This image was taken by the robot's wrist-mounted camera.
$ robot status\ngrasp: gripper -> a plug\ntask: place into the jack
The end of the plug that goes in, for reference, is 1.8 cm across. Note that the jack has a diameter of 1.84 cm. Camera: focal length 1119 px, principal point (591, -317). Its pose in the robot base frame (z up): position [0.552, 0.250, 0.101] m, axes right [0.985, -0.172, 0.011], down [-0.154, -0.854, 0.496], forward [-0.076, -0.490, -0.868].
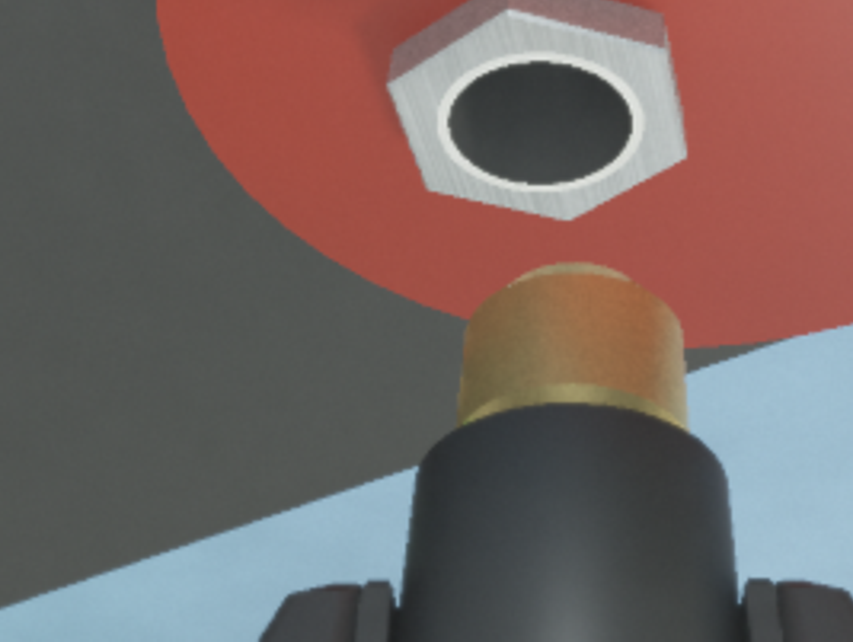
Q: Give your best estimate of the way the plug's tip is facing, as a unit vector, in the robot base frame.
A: [0.01, -0.03, -1.00]
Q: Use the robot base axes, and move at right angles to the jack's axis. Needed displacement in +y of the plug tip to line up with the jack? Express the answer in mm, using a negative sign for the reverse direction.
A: 0
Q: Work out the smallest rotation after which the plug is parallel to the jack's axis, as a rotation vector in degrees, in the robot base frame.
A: [2, 0, 0]
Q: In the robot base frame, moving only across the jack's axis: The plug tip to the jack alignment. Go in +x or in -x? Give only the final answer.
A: -x
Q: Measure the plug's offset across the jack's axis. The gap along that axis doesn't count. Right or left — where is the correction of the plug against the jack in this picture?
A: Left
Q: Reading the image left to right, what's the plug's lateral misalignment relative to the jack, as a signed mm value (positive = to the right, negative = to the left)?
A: +3 mm
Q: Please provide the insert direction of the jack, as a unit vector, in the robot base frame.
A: [0.00, 0.00, -1.00]
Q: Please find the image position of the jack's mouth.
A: (540, 125)
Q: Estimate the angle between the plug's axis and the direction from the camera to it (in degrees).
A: 57
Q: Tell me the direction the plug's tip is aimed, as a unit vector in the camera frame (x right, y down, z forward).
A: [0.00, -0.47, 0.88]
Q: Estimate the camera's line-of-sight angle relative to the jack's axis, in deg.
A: 51
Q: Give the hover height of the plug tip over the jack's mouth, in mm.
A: 19
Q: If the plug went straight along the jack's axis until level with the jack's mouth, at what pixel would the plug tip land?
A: (574, 124)
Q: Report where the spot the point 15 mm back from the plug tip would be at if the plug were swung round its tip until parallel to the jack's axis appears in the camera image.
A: (574, 511)
